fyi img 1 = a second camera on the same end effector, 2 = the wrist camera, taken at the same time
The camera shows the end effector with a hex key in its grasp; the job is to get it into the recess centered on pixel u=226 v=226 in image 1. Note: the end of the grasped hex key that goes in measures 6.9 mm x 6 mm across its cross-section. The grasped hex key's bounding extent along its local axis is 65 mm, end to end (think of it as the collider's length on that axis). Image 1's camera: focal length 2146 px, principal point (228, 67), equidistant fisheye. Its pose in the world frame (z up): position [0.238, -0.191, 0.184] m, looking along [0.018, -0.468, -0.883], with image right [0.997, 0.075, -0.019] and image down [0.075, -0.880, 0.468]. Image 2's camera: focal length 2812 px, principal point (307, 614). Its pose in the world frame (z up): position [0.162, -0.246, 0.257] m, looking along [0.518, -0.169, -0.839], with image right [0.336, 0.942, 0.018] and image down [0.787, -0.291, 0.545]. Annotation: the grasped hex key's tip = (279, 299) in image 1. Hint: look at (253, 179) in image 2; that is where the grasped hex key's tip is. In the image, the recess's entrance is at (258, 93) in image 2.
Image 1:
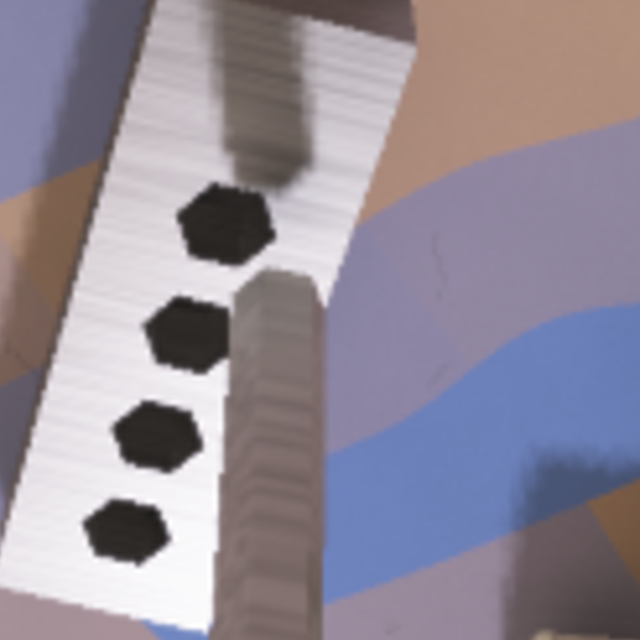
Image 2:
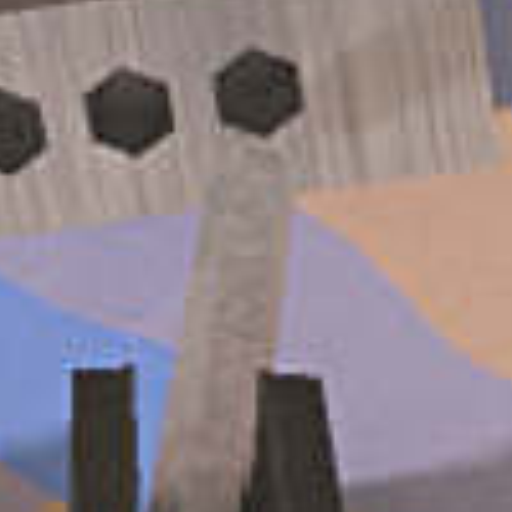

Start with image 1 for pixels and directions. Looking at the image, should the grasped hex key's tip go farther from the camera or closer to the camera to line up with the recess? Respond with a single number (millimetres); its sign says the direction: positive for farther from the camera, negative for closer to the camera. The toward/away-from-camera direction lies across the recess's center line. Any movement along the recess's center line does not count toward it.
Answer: -2.2

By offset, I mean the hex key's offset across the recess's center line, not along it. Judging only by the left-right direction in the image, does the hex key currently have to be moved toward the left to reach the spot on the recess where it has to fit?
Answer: Yes

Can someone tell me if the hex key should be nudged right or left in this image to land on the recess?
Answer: It should be nudged left.

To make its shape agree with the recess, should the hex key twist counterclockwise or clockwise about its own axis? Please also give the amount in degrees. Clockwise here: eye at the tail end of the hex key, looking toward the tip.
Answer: Clockwise, 2°

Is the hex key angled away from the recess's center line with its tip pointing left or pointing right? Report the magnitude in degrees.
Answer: Right, 1°

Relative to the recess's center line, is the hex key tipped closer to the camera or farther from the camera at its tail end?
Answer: Farther

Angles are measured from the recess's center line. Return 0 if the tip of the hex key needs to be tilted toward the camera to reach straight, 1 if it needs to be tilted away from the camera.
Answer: 1

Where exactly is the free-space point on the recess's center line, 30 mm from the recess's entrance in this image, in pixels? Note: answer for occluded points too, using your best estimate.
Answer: (216, 485)

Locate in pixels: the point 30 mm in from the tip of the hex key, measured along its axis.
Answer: (267, 602)

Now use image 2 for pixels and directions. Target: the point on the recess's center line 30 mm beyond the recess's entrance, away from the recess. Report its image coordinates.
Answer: (259, 262)

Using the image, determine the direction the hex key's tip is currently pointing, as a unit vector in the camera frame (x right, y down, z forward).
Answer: [0.05, -0.55, 0.83]

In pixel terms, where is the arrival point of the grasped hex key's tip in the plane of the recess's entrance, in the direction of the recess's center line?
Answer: (253, 146)

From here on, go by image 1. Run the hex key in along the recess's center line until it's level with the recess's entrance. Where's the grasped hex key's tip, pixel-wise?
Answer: (279, 251)
